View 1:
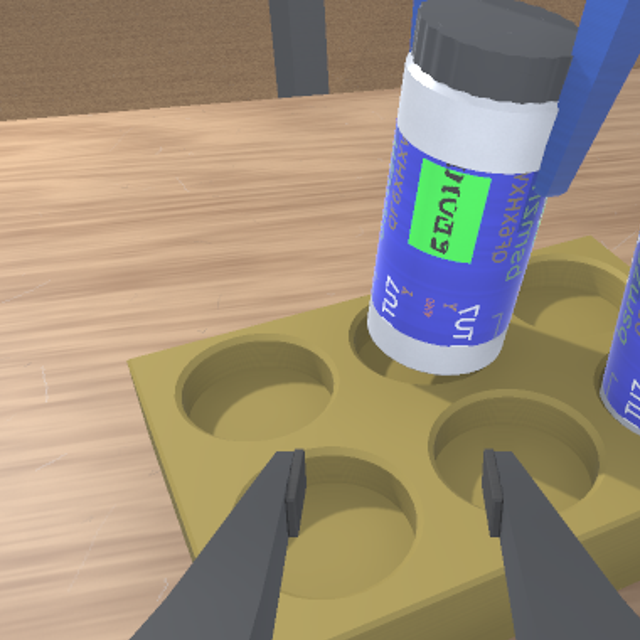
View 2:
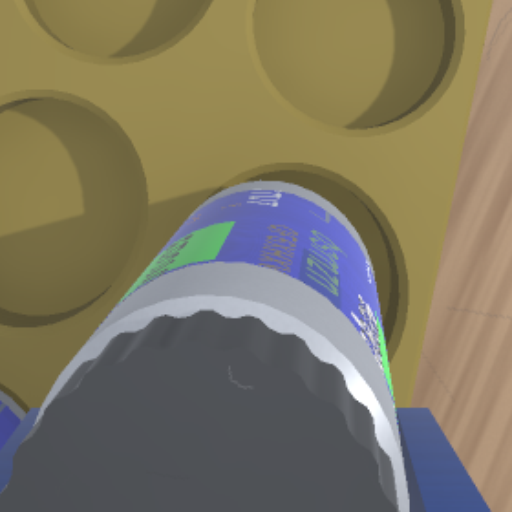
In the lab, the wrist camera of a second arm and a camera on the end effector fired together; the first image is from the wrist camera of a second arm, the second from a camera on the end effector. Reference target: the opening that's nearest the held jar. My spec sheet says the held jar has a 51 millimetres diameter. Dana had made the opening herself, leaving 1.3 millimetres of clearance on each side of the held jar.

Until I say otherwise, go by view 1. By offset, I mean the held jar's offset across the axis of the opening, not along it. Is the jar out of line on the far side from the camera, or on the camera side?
On the camera side, 3.6 mm.
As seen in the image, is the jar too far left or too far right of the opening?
Too far right
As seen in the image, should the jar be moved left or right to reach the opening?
Left
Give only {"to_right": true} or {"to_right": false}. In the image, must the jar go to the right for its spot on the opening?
{"to_right": false}
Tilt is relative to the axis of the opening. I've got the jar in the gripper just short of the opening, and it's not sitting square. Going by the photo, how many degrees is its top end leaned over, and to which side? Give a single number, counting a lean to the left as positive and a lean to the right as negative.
-8°
